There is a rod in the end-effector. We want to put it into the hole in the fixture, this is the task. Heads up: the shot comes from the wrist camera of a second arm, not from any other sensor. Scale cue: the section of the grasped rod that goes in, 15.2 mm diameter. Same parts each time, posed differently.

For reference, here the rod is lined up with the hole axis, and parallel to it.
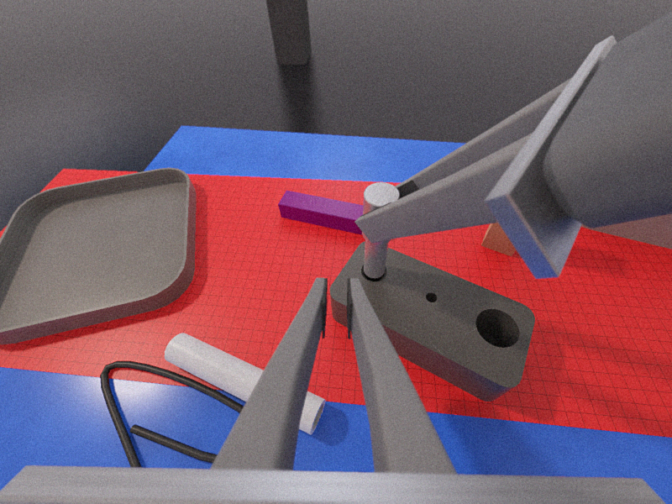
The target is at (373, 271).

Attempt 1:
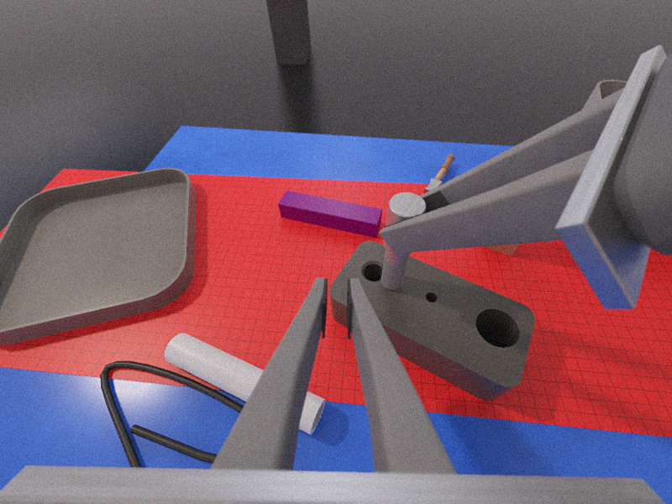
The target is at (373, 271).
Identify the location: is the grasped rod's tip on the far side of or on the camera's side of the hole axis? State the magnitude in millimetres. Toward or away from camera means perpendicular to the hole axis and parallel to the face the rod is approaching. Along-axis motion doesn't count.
Camera's side, 7.0 mm
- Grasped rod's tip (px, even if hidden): (391, 281)

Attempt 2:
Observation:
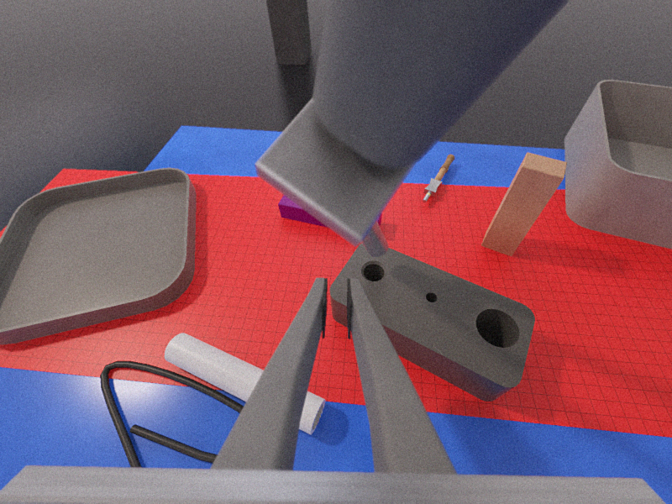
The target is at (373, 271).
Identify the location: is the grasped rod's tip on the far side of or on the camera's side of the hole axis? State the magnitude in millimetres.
Far side, 4.2 mm
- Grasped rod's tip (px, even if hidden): (378, 248)

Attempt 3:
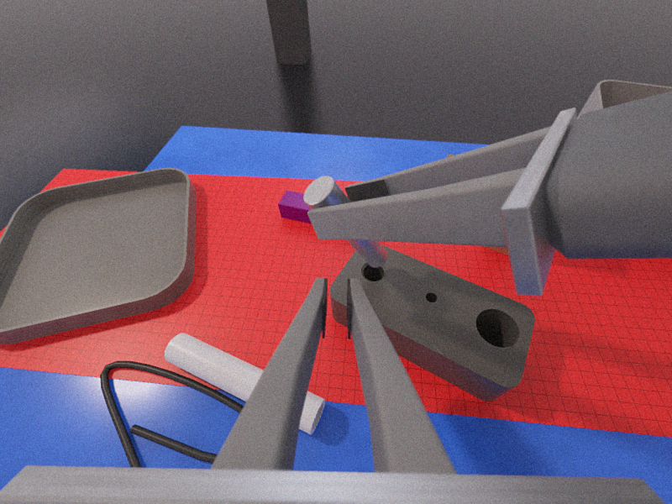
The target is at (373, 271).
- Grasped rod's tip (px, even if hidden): (378, 258)

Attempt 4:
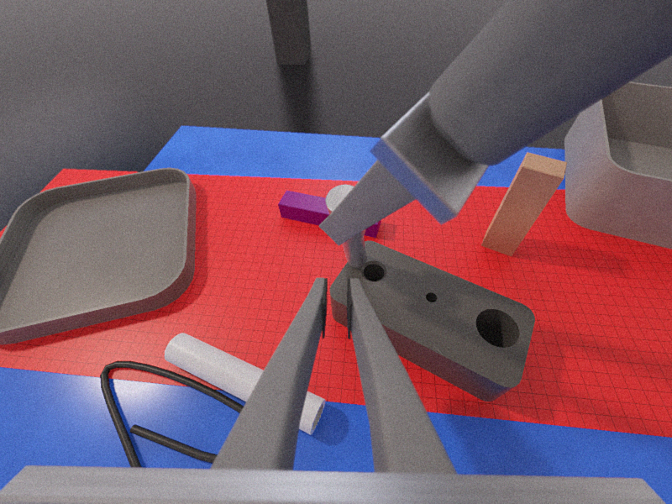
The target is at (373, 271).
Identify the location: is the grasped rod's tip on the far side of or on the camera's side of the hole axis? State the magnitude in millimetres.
Far side, 8.7 mm
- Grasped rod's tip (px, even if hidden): (357, 259)

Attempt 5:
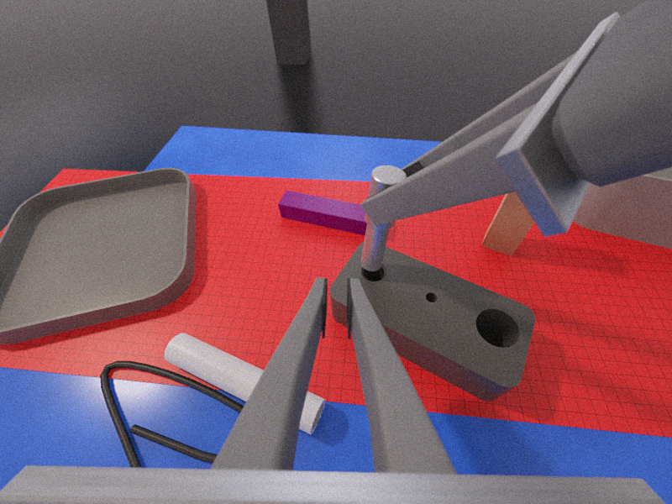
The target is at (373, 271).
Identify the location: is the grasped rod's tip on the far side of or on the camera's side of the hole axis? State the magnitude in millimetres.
Far side, 1.3 mm
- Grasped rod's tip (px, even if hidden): (370, 264)

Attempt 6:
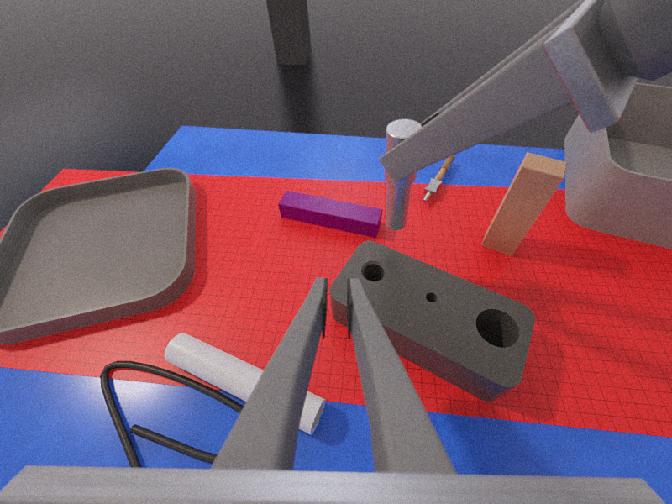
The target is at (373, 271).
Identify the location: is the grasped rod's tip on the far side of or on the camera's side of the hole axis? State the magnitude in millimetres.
Far side, 28.3 mm
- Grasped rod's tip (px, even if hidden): (395, 224)

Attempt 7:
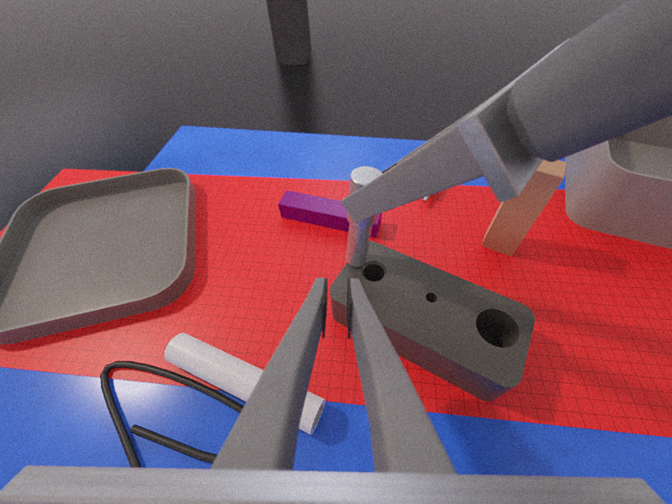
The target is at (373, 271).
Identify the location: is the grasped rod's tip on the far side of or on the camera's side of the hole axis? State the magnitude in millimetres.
Far side, 8.5 mm
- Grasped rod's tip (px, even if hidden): (355, 260)
